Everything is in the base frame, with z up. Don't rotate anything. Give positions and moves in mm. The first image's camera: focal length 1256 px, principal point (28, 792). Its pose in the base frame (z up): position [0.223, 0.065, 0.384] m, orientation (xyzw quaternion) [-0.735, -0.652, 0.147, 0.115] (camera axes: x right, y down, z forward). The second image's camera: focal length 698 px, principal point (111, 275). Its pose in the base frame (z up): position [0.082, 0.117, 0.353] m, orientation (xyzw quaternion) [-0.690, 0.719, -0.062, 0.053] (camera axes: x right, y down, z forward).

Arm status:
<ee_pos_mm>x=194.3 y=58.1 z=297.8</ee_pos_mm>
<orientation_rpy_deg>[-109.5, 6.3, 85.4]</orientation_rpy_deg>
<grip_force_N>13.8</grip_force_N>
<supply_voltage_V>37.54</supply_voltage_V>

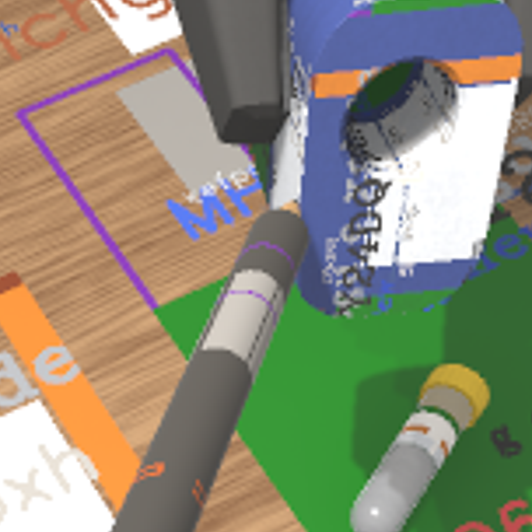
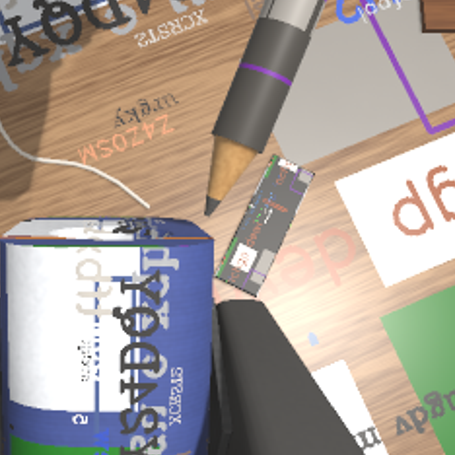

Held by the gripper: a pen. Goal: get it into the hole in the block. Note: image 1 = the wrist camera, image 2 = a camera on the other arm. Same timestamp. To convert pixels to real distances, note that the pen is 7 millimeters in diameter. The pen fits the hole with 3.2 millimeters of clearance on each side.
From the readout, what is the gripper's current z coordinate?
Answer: 297.8 mm
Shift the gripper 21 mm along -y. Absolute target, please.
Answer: x=194.3 y=37.1 z=297.8
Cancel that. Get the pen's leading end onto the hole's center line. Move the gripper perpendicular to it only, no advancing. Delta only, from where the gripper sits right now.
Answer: x=-1.7 y=12.5 z=6.6
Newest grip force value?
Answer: 13.8 N
